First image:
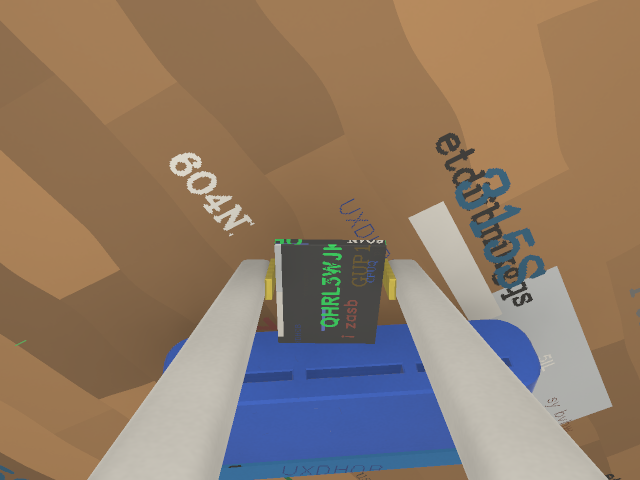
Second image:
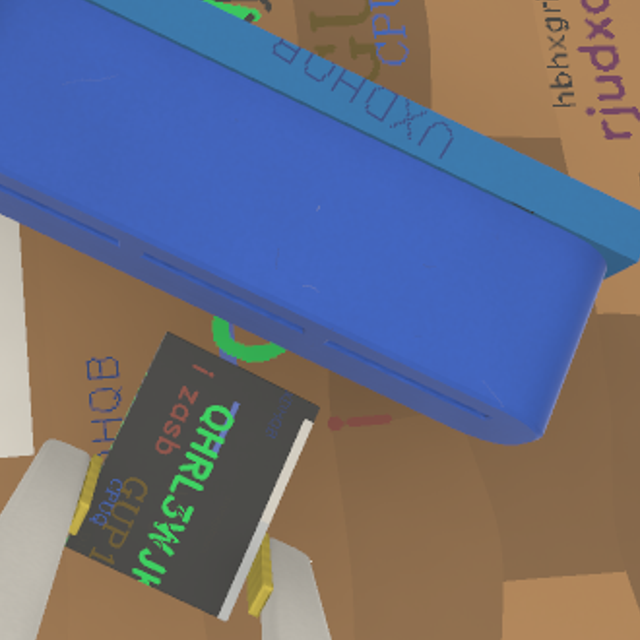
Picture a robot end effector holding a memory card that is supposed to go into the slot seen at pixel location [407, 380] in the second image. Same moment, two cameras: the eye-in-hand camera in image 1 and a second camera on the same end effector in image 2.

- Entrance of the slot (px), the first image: (243, 377)
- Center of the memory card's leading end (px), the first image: (326, 340)
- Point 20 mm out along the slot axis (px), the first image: (237, 323)
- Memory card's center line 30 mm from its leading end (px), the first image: (330, 249)
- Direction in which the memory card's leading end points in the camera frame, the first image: [-0.02, 0.77, 0.64]
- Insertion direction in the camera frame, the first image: [-0.02, 0.77, 0.64]
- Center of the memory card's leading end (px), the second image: (243, 369)
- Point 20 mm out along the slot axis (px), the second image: (351, 513)
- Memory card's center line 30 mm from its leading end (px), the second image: (151, 570)
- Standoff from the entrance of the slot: 8 mm
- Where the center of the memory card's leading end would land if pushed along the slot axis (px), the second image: (265, 320)
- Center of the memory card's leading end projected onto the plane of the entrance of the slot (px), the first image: (325, 360)
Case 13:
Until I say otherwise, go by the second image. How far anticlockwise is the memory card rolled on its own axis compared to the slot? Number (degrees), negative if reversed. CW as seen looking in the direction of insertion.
-5
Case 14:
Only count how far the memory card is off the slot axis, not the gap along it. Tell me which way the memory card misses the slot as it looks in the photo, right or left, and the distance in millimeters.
Left, 21 millimeters
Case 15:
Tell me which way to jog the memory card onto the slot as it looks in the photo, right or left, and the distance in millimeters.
Right, 21 millimeters
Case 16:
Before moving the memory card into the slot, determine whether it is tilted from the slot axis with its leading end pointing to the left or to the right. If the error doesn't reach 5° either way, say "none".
none
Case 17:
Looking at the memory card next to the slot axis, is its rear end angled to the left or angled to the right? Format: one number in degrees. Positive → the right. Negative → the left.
0
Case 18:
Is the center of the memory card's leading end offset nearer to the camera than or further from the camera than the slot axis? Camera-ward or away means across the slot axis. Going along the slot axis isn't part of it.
Further
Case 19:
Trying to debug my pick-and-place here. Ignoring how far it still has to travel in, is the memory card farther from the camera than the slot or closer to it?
Farther
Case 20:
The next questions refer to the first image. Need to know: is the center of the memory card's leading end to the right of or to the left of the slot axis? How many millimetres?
Right, 21 mm
